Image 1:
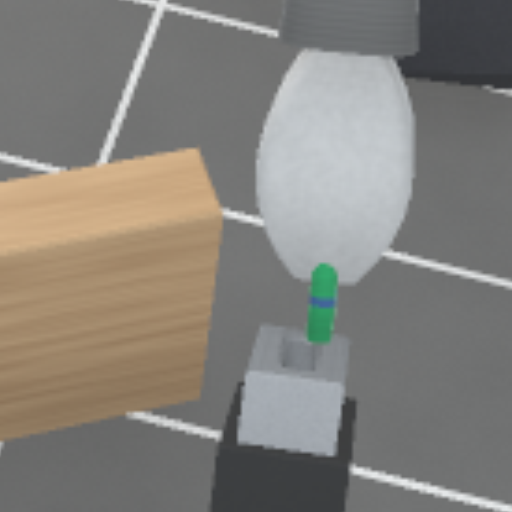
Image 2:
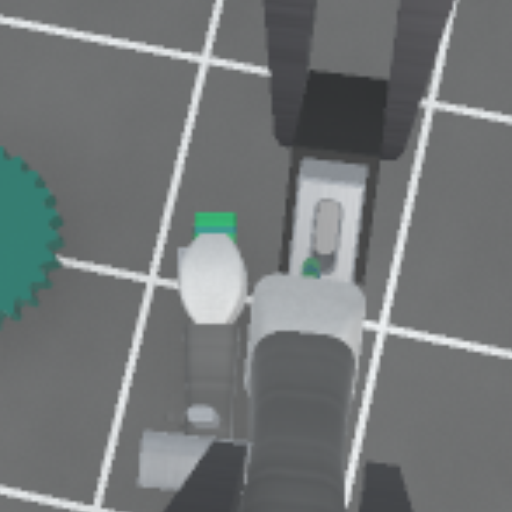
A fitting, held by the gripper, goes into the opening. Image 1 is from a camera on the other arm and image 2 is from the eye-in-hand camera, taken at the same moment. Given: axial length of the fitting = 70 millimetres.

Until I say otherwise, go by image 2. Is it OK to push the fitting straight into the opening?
Not yet. Swing the fitting's rear end 2° left and 4° away from the camera, pivoting on its tip. Shift the fitting 1.0 mm right and 7.5 mm toward the camera. Then guide it straight in.
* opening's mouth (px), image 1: (300, 352)
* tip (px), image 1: (320, 327)
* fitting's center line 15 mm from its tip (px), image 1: (336, 168)
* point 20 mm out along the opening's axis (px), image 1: (332, 127)
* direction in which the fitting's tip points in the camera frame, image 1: [-0.08, 0.91, 0.40]
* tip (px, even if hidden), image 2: (308, 290)
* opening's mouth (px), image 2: (325, 237)
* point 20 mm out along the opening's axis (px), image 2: (313, 310)
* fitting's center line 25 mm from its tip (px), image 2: (302, 376)
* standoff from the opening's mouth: 0.5 mm
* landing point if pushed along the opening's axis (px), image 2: (308, 288)
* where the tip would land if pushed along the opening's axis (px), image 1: (320, 332)
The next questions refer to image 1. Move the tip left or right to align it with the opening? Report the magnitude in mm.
1.5 mm left
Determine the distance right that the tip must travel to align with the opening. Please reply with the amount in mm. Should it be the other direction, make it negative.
-1.5
